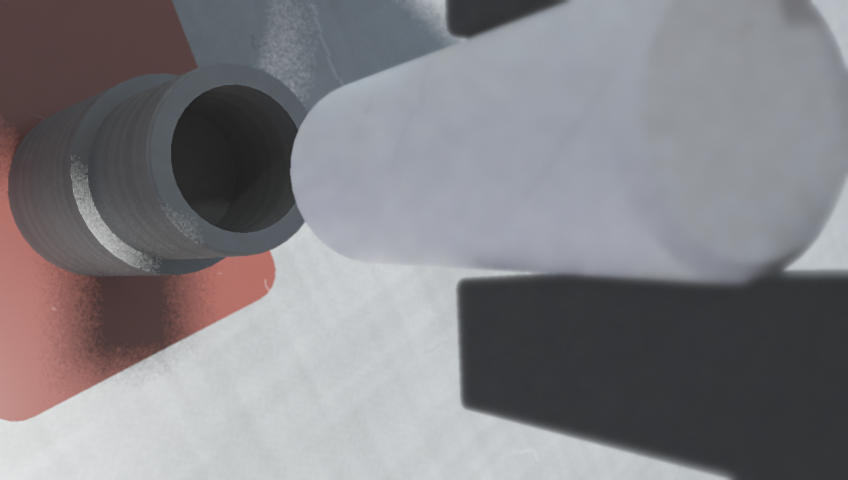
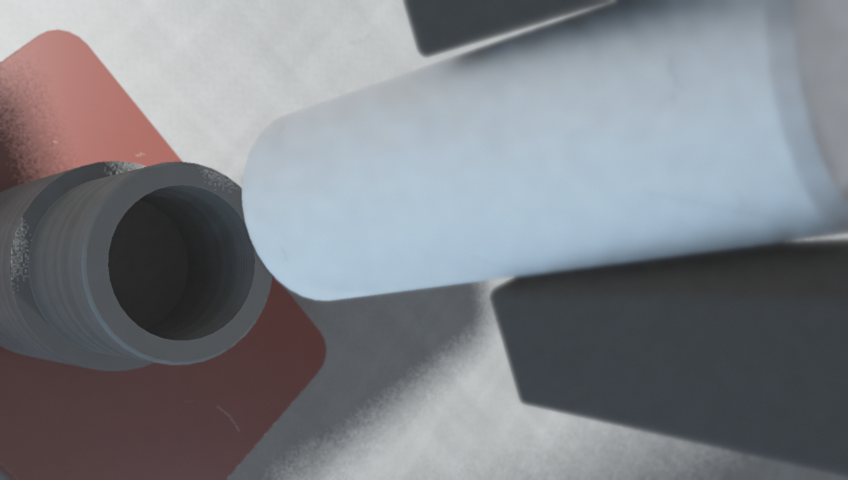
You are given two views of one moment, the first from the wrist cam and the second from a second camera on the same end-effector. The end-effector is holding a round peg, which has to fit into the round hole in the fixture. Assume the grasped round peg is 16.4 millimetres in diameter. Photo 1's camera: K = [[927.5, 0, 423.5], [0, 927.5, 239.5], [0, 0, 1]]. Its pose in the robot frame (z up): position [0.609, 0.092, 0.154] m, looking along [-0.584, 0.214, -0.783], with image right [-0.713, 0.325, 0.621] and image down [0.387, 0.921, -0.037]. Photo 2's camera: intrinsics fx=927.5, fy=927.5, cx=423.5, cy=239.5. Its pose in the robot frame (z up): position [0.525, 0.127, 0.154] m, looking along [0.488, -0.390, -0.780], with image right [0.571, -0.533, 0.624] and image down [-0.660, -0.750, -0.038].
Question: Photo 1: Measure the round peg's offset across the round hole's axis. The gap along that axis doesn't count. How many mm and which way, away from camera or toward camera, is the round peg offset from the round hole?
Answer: 1.8 mm toward the camera.
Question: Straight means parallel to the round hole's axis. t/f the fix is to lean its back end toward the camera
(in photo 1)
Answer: false
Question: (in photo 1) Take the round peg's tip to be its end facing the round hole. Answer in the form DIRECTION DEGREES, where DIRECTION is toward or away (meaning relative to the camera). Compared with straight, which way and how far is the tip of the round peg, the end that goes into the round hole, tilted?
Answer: away 11
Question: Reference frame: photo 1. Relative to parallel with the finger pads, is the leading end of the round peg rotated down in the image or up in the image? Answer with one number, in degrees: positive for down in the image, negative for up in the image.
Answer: -2
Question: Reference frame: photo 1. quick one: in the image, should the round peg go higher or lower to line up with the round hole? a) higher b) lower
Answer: a
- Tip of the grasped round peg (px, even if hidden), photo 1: [372, 173]
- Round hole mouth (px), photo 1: [241, 158]
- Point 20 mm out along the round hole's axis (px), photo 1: [337, 137]
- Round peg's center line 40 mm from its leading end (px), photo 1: [690, 125]
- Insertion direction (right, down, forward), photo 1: [-0.62, 0.04, 0.78]
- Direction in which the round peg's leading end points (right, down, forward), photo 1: [-0.47, 0.00, 0.88]
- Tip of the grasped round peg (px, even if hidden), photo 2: [312, 207]
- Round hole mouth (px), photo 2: [185, 262]
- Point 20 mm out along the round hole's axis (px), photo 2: [276, 258]
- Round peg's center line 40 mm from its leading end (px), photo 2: [767, 100]
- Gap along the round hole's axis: 27.1 mm
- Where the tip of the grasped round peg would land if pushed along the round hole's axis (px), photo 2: [180, 223]
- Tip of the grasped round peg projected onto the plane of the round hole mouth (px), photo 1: [234, 195]
